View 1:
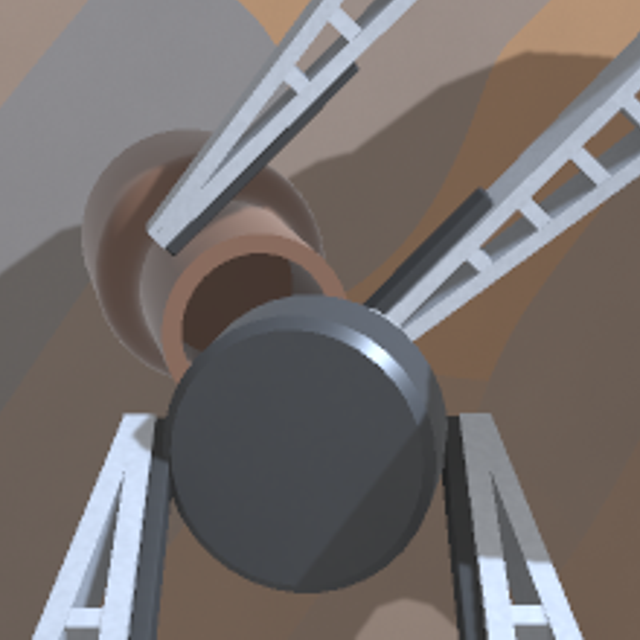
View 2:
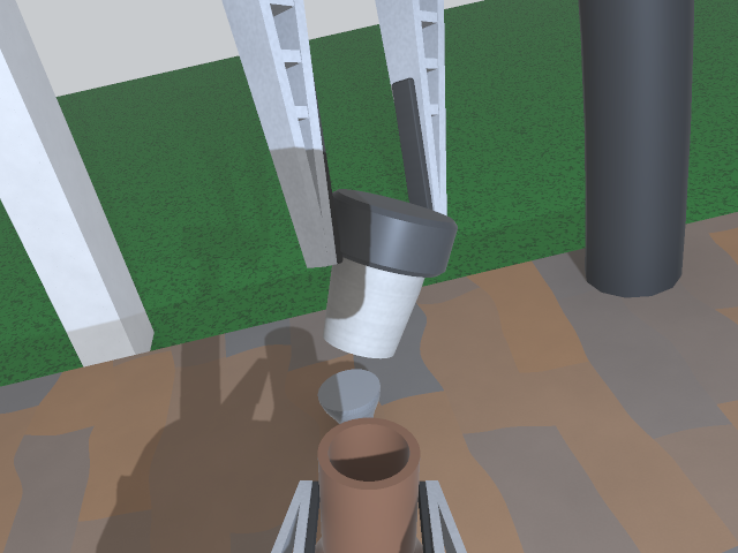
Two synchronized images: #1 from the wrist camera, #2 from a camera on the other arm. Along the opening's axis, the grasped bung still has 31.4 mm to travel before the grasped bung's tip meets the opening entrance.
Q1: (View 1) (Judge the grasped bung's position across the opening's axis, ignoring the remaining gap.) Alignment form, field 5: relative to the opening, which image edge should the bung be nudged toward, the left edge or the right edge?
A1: Left edge

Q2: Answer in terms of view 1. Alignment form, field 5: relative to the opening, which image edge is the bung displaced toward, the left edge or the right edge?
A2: Right edge

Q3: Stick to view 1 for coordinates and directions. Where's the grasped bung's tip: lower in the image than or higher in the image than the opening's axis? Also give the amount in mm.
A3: higher, 2 mm

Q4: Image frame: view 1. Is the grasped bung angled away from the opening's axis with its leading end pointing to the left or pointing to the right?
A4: right

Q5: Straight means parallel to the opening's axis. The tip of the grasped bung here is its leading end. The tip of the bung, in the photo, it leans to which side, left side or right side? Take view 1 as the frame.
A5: right
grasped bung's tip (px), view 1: [351, 374]
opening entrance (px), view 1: [257, 329]
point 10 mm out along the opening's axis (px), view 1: [271, 348]
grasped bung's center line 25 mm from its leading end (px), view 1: [300, 450]
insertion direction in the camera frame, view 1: [-0.21, 0.00, 0.98]
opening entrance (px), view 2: [368, 451]
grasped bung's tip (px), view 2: [358, 343]
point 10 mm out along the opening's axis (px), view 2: [368, 415]
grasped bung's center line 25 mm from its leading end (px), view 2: [392, 216]
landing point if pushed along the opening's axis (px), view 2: [359, 466]
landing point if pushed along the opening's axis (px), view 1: [295, 311]

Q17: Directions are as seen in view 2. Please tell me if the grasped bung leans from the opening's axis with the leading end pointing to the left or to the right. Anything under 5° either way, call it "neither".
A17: left

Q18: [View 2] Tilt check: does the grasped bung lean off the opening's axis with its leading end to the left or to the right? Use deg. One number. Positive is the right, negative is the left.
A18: -14.7
